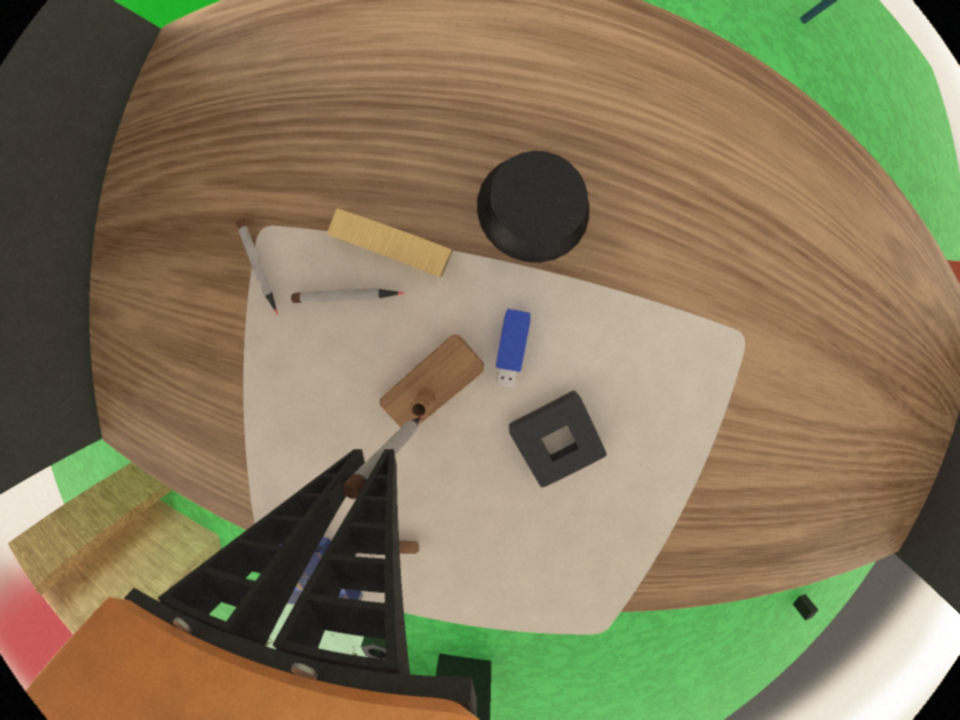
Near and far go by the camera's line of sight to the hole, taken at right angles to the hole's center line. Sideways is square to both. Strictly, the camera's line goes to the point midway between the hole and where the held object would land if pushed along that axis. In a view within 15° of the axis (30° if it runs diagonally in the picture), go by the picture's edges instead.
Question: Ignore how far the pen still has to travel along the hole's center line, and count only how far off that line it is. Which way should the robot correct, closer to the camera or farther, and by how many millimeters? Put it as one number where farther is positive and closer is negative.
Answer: -1.1 mm

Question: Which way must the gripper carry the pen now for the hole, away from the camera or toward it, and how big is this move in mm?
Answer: Toward the camera, 1.1 mm.

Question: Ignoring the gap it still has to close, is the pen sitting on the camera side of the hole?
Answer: No

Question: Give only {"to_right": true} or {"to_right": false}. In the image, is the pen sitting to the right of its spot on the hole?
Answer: {"to_right": true}

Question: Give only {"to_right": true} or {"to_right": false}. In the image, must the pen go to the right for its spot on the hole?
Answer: {"to_right": false}

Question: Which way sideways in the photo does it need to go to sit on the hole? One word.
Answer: left

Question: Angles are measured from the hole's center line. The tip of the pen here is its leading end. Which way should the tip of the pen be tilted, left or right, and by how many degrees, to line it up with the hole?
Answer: Left, 7 degrees
